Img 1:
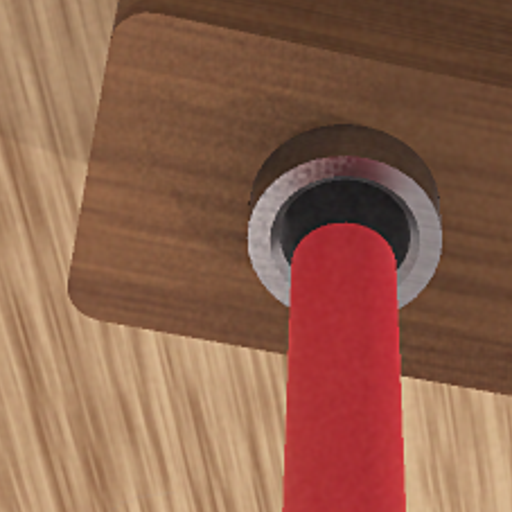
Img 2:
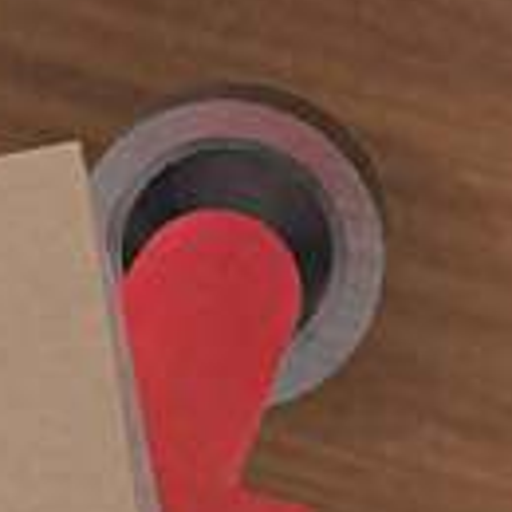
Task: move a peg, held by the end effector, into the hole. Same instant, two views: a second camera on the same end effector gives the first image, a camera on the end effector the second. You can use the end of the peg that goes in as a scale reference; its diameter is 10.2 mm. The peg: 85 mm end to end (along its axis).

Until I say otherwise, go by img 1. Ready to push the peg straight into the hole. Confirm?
Yes. It's lined up and straight, so slide it straight in.

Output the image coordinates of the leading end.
[343, 267]

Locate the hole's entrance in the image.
[345, 241]

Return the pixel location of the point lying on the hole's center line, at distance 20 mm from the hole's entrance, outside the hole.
[345, 352]

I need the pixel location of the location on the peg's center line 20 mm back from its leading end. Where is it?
[344, 384]

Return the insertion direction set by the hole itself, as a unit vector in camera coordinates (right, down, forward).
[-0.08, -0.57, 0.82]

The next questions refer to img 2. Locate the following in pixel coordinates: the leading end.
[216, 294]

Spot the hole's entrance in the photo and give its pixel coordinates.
[225, 256]

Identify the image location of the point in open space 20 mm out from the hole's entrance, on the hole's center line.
[189, 329]

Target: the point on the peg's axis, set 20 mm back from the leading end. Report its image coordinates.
[177, 372]

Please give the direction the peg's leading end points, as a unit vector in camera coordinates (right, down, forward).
[0.08, -0.11, 0.99]

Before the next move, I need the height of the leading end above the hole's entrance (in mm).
6.5

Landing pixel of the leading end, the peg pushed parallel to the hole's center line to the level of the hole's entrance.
[227, 271]

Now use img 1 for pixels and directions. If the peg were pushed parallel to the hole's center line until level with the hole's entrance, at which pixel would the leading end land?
[343, 233]

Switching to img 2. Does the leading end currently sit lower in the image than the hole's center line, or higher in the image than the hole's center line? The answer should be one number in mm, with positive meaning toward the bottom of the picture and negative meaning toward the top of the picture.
0.9

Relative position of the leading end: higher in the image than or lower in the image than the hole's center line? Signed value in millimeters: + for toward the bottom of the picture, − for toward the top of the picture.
0.9
